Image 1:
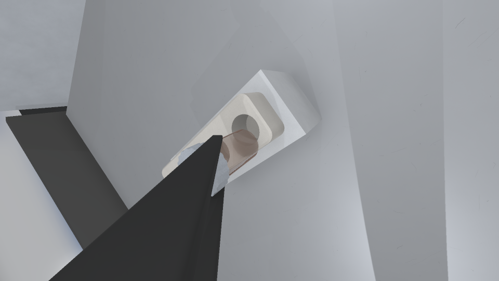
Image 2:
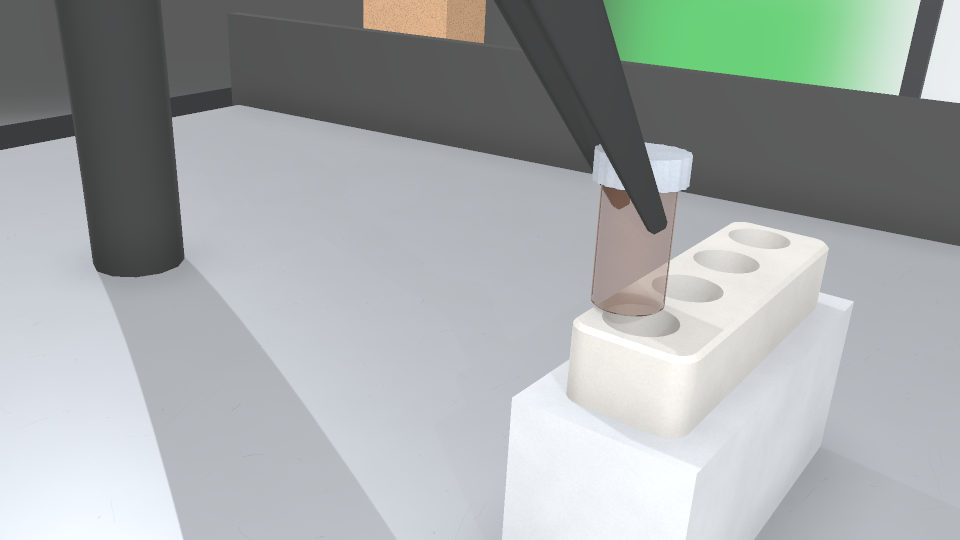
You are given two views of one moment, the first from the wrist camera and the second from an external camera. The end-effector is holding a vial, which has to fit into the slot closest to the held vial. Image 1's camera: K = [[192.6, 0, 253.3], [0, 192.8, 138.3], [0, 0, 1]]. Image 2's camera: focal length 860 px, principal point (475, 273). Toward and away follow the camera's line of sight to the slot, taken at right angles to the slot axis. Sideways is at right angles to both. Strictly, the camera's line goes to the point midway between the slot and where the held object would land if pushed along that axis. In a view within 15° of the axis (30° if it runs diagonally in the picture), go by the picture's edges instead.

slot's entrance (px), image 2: (640, 319)
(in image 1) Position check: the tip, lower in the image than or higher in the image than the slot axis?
lower
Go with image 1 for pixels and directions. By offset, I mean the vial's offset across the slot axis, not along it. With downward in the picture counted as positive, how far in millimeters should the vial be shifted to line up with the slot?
-10.5 mm
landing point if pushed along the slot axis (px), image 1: (245, 143)
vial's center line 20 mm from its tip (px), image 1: (231, 152)
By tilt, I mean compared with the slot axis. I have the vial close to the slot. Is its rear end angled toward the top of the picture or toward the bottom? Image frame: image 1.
Bottom
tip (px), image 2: (627, 304)
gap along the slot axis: 0.8 mm
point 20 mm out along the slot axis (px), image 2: (647, 267)
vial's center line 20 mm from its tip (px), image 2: (632, 251)
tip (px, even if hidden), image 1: (245, 144)
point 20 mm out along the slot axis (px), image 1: (231, 136)
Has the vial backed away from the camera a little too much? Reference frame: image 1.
Yes
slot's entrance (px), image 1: (245, 130)
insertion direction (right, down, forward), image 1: [0.48, -0.25, 0.84]
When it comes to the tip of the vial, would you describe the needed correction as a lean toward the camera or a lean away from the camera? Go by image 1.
Away
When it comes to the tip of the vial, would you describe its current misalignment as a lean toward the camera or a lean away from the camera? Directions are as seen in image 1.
Toward
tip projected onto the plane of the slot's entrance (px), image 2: (626, 306)
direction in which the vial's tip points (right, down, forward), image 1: [0.48, -0.30, 0.82]
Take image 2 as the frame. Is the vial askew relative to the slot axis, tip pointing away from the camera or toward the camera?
toward
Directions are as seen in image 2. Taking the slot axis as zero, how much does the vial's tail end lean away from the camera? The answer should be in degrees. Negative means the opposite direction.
3
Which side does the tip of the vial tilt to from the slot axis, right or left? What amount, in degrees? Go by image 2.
1° right
